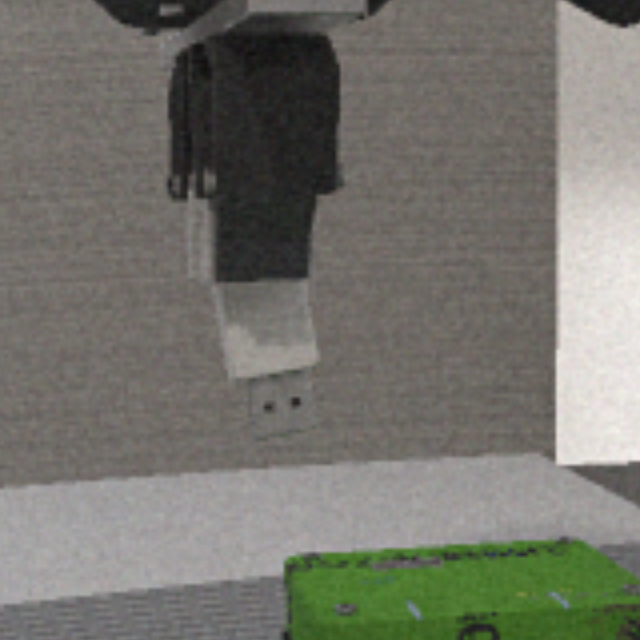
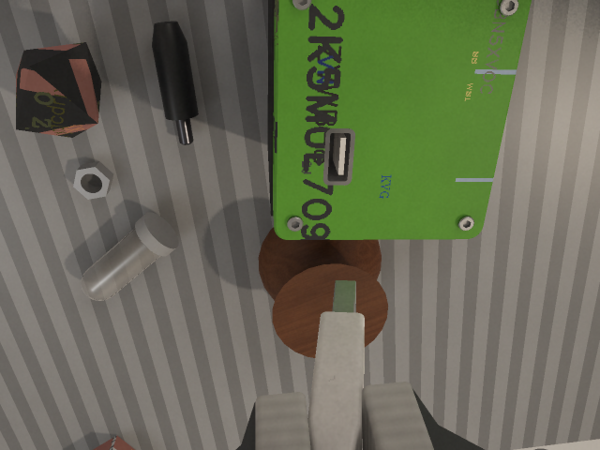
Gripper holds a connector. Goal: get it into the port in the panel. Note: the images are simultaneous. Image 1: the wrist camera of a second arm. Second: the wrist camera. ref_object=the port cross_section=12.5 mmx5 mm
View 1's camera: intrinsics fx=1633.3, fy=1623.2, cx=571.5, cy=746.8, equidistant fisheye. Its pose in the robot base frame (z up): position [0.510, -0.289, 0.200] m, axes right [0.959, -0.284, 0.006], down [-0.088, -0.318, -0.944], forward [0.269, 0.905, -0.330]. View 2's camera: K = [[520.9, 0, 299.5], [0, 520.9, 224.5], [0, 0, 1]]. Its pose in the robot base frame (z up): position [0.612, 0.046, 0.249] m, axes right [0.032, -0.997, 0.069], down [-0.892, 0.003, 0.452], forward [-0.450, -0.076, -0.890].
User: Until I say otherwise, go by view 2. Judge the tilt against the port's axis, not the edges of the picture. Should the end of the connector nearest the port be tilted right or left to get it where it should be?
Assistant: left
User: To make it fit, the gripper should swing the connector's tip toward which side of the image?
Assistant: Left
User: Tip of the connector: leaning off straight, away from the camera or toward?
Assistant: Toward
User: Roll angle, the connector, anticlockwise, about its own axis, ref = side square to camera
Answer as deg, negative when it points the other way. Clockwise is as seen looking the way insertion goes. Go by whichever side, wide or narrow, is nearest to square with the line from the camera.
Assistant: 4
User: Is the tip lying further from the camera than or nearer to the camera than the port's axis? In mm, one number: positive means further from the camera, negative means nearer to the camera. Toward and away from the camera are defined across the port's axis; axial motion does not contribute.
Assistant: 21.9
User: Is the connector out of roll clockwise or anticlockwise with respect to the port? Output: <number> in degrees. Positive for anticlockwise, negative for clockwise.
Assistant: 5
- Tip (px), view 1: (286, 434)
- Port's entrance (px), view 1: (407, 564)
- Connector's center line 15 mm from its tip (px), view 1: (271, 359)
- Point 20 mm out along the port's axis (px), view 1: (405, 466)
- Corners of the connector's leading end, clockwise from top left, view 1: (254, 440), (258, 439), (317, 427), (313, 429)
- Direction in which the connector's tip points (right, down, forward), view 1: [0.18, 0.97, 0.19]
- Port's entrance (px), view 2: (338, 157)
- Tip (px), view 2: (346, 300)
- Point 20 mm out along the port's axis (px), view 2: (351, 189)
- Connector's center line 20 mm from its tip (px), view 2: (340, 372)
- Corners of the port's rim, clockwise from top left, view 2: (330, 132), (350, 133), (347, 181), (327, 181)
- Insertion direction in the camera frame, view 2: [-0.07, -0.45, 0.89]
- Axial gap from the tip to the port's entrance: 27.6 mm
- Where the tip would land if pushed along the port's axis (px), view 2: (330, 240)
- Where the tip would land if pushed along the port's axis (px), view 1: (290, 571)
